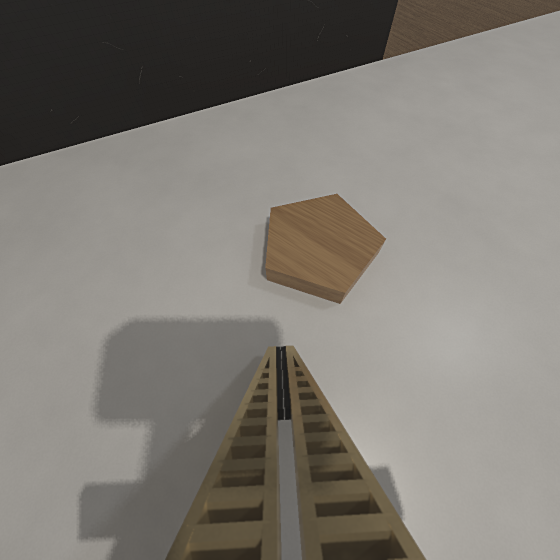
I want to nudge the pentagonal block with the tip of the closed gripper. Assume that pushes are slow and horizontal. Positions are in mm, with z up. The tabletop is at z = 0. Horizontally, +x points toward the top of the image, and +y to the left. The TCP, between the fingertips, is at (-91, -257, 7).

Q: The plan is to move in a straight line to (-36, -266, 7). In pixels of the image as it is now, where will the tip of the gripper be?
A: (295, 253)

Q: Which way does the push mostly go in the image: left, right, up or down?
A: up

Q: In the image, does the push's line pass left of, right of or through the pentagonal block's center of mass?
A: Left of it

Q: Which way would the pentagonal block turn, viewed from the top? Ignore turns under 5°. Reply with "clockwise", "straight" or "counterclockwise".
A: clockwise
